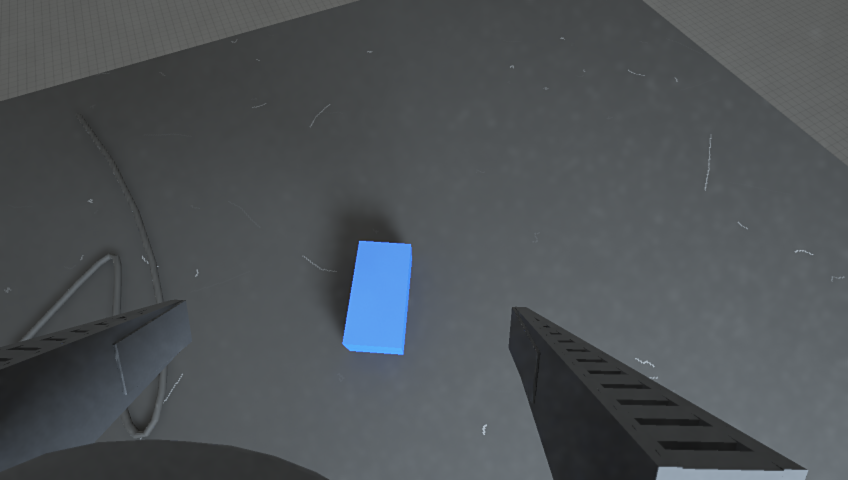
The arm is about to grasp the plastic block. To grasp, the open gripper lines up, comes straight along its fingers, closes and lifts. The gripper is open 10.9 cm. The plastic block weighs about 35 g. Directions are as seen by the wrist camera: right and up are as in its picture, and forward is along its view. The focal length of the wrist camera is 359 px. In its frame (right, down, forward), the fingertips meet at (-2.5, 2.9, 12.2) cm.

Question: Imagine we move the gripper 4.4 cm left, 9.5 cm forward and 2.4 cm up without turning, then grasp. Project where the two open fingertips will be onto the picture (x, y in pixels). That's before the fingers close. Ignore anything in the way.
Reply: (219, 245) and (399, 248)

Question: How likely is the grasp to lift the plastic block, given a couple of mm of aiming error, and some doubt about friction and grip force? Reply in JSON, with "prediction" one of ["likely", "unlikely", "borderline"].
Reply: {"prediction": "unlikely"}

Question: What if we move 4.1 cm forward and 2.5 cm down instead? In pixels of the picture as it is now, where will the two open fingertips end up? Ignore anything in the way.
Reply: (248, 356) and (488, 361)

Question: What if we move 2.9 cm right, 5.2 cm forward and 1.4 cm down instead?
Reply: (319, 326) and (543, 331)
